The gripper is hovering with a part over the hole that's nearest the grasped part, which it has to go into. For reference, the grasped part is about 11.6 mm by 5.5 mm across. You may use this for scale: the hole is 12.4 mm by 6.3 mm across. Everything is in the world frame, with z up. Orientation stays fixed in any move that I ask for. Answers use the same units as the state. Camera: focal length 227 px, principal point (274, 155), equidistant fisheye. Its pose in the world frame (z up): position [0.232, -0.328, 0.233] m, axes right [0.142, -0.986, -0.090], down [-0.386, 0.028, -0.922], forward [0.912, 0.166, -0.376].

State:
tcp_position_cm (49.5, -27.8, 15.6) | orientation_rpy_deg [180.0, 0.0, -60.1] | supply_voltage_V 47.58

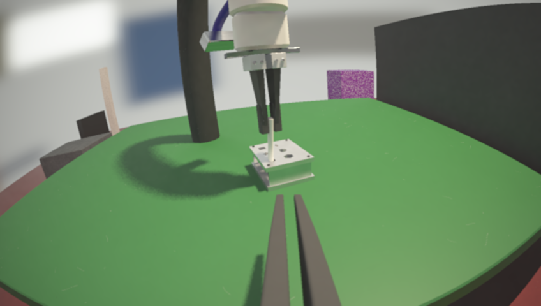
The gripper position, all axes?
(49.5, -27.8, 15.6)
